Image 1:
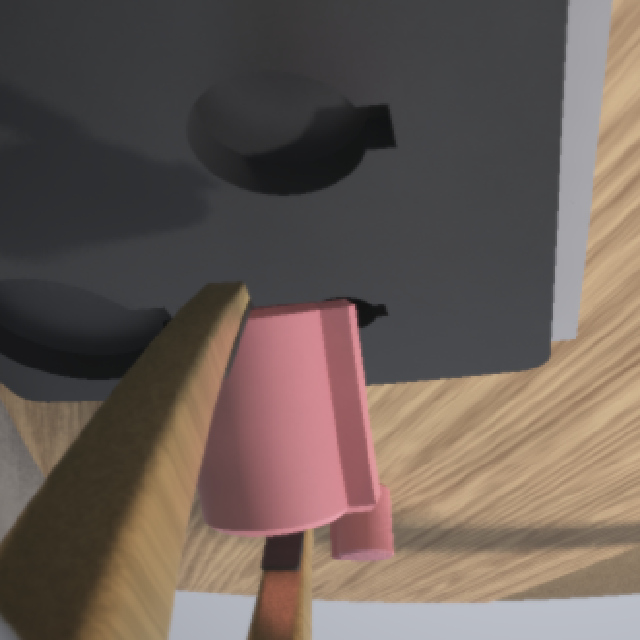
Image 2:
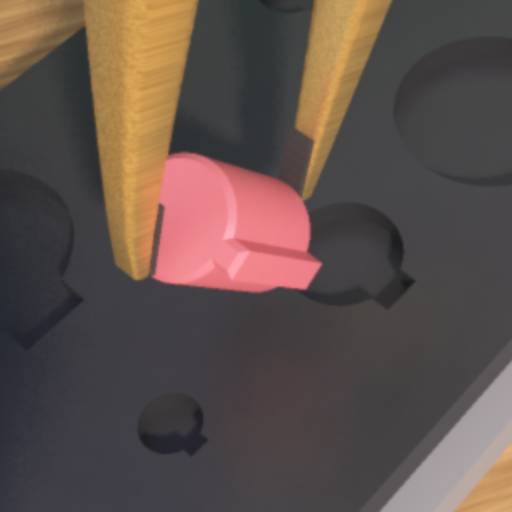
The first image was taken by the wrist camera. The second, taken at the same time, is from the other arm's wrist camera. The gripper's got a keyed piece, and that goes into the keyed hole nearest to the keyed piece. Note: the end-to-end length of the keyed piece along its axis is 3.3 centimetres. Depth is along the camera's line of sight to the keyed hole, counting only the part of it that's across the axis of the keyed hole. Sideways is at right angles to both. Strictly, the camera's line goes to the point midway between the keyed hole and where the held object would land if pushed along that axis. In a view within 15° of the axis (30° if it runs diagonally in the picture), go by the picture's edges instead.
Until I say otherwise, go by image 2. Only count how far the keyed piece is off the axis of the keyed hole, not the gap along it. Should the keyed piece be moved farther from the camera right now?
Yes
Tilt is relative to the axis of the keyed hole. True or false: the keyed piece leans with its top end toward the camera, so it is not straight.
True
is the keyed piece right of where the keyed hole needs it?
no
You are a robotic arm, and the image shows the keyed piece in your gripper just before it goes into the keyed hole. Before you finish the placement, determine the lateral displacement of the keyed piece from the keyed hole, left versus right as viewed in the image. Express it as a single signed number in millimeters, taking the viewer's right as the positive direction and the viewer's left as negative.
-17.0 mm
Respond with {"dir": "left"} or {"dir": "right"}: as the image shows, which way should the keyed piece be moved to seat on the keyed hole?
{"dir": "right"}
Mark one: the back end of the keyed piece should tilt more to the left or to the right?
right
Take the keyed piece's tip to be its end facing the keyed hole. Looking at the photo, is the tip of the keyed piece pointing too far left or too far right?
It's pointing too far right.
